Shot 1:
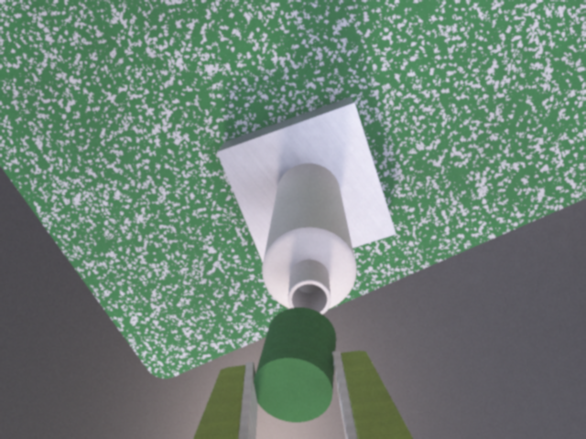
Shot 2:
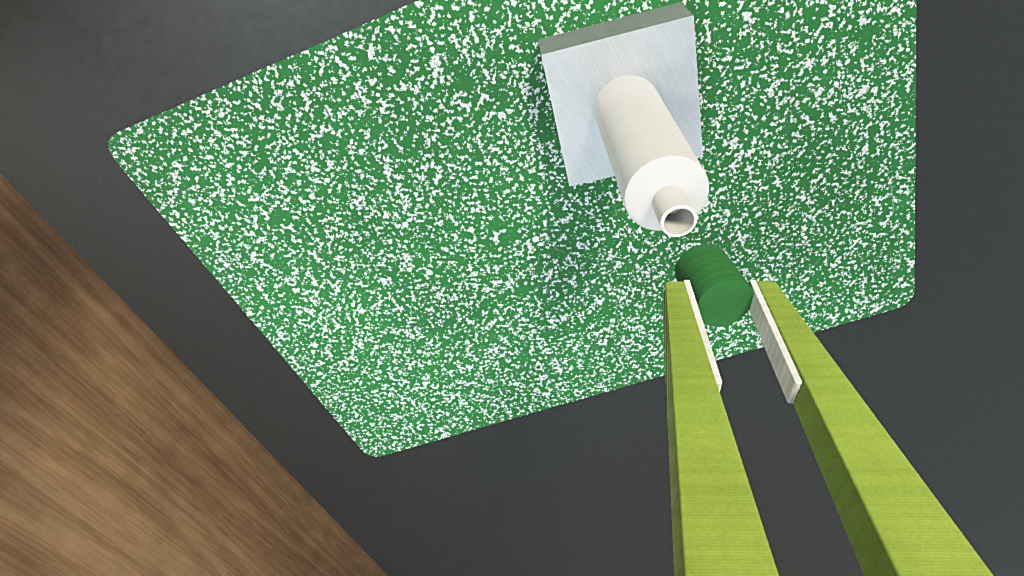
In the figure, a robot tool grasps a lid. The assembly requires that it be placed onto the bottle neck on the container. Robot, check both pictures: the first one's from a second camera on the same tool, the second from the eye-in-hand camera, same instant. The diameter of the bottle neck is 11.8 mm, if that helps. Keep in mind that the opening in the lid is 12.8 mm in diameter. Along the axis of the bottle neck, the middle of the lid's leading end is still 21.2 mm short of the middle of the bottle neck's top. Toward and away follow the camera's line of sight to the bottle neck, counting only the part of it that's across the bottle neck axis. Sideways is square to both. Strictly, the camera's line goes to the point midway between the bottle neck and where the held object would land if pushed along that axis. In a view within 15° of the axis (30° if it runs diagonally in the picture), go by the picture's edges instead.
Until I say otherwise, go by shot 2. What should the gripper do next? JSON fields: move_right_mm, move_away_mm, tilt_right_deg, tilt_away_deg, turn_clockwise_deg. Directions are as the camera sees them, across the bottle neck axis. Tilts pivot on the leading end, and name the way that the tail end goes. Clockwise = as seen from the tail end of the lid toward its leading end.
{"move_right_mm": -0.2, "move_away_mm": -3.0, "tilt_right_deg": -6, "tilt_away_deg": -1, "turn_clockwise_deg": 0}
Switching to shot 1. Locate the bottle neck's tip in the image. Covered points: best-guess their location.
(309,299)
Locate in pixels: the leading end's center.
(301,336)
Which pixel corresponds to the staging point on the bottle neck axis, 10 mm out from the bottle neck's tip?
(309,319)
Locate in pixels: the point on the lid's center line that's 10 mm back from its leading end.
(297,363)
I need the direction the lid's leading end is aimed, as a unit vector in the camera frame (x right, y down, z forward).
[0.12, -0.38, 0.92]
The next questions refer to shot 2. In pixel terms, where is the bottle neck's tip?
(679,221)
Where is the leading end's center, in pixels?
(700,266)
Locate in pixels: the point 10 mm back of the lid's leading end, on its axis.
(713,285)
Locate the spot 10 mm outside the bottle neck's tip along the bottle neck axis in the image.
(686,238)
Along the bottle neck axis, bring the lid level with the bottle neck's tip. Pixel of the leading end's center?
(682,228)
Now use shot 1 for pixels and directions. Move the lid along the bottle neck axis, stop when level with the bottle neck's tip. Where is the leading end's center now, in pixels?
(302,292)
